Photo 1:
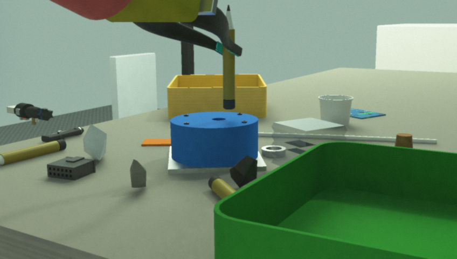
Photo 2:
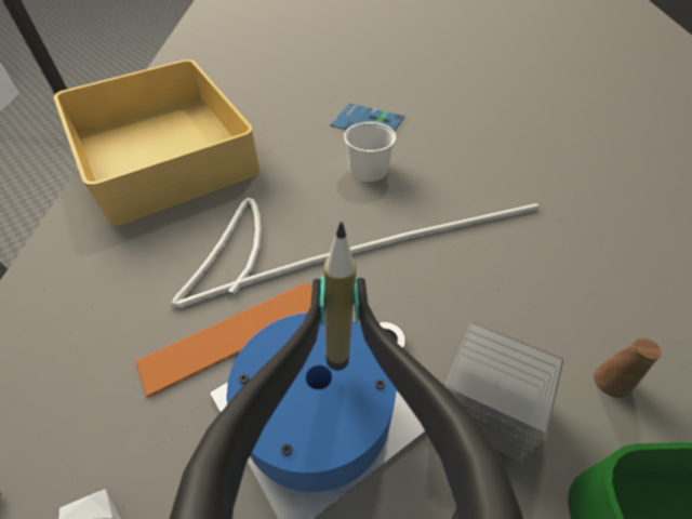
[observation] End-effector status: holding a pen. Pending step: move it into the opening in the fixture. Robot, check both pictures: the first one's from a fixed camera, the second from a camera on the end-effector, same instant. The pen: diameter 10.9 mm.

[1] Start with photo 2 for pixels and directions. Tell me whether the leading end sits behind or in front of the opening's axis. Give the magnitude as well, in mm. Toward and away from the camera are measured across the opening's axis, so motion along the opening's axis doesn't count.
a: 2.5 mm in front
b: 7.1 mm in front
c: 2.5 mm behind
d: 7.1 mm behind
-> c
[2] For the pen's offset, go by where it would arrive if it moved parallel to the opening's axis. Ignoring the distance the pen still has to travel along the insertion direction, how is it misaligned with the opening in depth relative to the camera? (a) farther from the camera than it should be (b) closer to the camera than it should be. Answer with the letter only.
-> a
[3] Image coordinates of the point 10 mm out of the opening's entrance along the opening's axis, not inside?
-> [317, 367]
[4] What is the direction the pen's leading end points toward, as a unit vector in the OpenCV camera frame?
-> [-0.01, 0.60, 0.80]
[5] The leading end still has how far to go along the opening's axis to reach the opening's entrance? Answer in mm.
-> 10.0 mm
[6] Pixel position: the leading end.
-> [337, 360]
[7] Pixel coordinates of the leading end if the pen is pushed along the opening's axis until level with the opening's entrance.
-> [337, 370]
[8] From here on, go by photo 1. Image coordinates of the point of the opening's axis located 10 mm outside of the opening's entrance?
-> [218, 108]
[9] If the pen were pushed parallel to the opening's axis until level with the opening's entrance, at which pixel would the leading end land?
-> [229, 119]
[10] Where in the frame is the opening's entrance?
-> [218, 119]
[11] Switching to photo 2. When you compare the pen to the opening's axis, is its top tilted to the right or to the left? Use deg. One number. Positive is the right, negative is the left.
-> 2
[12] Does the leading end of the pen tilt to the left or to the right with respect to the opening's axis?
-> Left
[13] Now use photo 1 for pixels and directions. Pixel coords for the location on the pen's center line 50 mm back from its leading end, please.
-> [228, 53]
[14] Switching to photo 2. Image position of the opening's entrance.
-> [318, 377]
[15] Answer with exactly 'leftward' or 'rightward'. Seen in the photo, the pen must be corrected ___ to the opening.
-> leftward
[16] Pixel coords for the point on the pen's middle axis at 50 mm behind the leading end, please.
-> [339, 301]
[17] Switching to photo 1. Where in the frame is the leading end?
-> [229, 108]
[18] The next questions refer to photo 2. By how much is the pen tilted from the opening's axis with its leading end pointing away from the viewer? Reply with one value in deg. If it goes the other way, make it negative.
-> 3
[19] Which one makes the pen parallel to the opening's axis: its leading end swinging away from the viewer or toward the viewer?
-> Toward
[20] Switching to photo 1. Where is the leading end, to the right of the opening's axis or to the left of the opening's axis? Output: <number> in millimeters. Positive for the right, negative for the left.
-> 9.5
